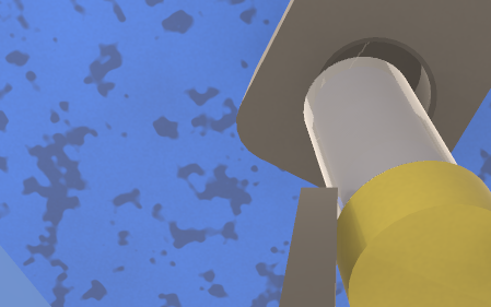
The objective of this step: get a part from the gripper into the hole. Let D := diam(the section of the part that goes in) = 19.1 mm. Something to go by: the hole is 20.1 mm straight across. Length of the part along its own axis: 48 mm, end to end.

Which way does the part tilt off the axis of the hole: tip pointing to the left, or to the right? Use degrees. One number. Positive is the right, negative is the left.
-11
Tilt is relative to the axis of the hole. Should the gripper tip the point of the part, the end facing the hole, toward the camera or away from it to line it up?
Away from it
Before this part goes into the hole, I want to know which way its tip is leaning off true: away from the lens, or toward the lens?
Toward the lens
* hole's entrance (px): (375, 97)
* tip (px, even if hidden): (356, 104)
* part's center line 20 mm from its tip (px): (384, 164)
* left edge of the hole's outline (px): (320, 102)
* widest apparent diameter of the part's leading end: 98 px
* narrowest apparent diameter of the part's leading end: 84 px
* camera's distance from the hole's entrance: 14.8 cm
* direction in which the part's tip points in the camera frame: [-0.22, -0.50, 0.84]
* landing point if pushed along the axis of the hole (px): (356, 96)
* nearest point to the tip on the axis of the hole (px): (376, 105)
